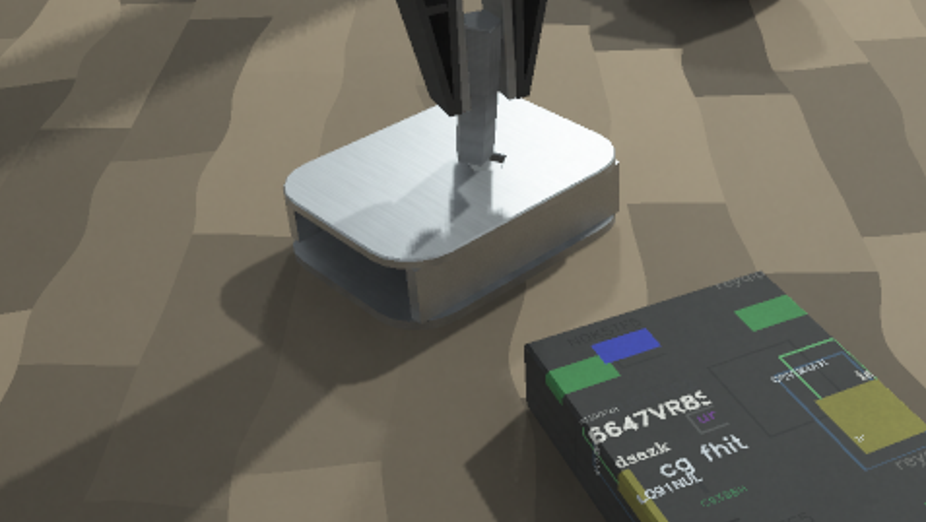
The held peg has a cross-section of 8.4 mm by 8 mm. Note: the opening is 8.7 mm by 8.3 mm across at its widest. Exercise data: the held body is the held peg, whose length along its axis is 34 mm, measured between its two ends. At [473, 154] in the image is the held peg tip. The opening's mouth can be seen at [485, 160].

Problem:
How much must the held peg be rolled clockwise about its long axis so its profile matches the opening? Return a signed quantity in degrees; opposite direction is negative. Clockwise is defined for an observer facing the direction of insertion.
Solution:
-16
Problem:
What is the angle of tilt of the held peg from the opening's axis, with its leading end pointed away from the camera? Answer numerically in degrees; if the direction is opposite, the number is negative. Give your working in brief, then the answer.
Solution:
If it were straight, the held peg would be seen about 60° from end-on
It's seen about 52° from end-on
Its top leans 60 - 52 = 8° towards the camera, so its leading end points away from the camera
Final answer: +8
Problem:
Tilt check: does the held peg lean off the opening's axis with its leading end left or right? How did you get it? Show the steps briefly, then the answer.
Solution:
Leading end at [473, 154]
30 mm back along its center line: [480, 35]
If it were straight, that would be at [464, 24]
The difference has a component of 15.6 px right
At about 5.03 px/mm, that's 15.6 / 5.03 = 3.1 mm
Its top leans asin(3.1 / 30) = 6° that way, so its leading end points left
Final answer: left
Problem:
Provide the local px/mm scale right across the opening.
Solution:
4.7
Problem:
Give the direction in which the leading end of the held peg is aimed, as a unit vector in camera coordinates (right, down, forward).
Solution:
[-0.10, 0.74, 0.67]
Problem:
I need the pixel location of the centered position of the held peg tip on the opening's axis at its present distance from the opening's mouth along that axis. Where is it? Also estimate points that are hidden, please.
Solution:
[485, 155]
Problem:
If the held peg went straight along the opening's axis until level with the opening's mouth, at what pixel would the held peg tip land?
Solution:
[473, 160]
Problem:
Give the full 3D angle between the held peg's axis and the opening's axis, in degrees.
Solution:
10
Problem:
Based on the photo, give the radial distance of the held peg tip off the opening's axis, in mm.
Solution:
2.7
